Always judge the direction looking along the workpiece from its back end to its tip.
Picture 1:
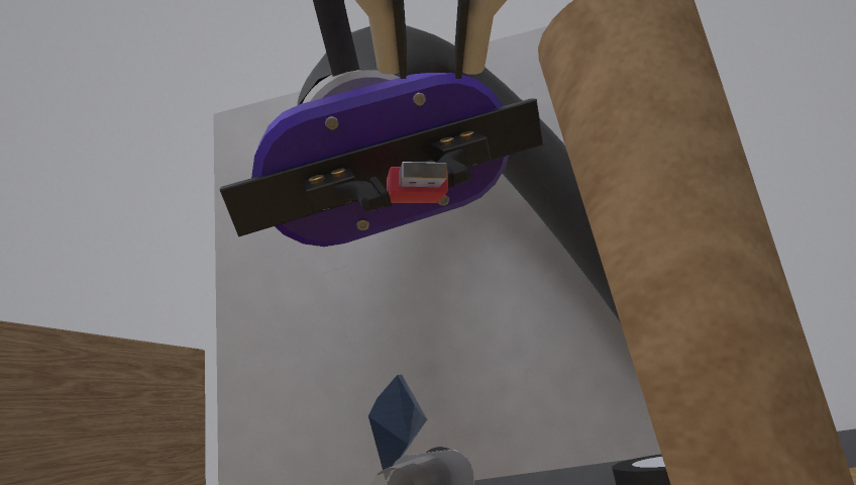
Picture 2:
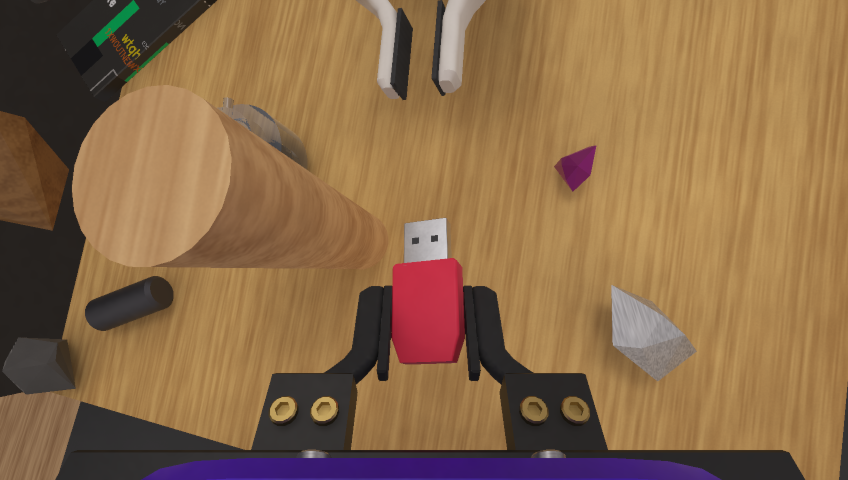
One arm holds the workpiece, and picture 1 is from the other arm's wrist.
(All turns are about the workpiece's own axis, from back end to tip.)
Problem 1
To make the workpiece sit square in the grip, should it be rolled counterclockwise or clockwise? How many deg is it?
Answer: Clockwise, 17.6°
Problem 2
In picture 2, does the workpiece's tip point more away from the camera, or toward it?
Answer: Away
